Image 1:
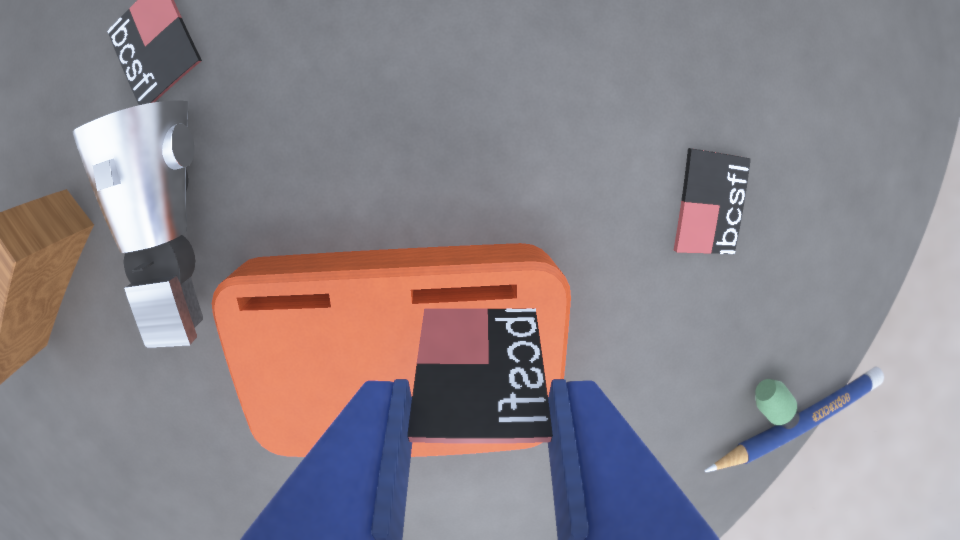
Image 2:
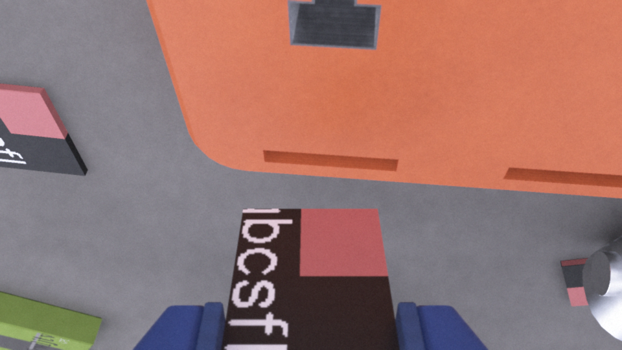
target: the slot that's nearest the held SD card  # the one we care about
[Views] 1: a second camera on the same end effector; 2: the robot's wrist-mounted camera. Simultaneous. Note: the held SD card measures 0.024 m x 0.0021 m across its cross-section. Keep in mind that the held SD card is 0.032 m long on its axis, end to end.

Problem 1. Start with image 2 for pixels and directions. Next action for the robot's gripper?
Tilt the held SD card's tail end 5 deg to the left and 17 deg further from the camera, pivoting on its leading end. Move the held SD card 2.6 mm to the right and 0.8 mm nearer to the camera. Then slide it straight in.
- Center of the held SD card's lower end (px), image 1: (480, 311)
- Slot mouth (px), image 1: (464, 294)
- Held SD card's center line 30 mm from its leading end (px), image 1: (480, 431)
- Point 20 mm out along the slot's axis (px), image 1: (471, 333)
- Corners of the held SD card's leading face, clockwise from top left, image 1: (424, 307), (535, 307), (534, 314), (425, 314)
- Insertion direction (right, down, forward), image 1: [-0.10, -0.35, 0.93]
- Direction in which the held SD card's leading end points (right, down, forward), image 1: [0.00, -0.61, 0.79]
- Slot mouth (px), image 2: (330, 160)
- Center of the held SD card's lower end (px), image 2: (310, 212)
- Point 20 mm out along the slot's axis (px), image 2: (320, 254)
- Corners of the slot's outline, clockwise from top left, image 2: (262, 150), (398, 159), (396, 171), (264, 161)
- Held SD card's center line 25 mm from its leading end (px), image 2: (310, 331)
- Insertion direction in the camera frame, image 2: [0.10, -0.81, 0.58]
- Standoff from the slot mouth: 11.4 mm
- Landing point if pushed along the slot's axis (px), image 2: (316, 161)
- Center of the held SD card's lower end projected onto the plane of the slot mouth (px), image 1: (475, 291)
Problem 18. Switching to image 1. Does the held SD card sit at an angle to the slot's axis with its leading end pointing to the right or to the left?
Right
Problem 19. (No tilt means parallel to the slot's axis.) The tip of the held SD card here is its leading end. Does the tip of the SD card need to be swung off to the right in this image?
No.
